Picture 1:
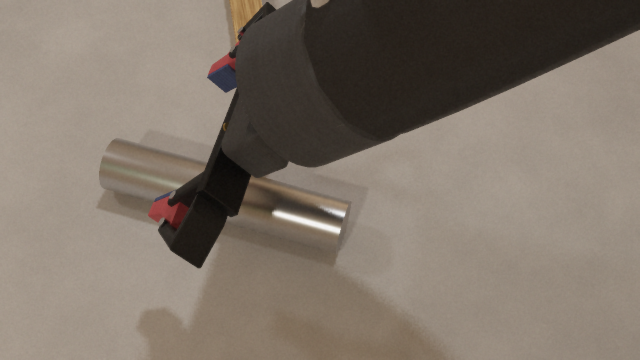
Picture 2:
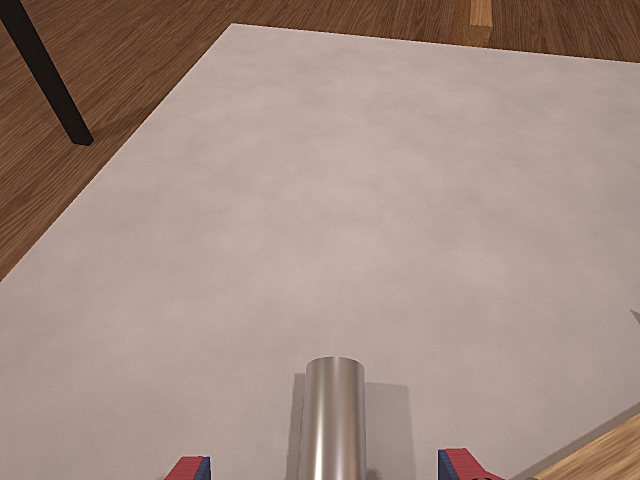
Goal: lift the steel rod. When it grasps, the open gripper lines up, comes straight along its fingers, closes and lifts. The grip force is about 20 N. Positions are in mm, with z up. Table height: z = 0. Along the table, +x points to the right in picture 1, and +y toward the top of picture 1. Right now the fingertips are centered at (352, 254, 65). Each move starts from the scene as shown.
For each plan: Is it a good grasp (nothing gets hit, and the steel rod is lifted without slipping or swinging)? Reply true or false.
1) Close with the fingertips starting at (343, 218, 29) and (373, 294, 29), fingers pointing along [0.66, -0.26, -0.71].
false
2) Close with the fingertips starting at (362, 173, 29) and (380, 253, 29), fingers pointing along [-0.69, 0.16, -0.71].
false
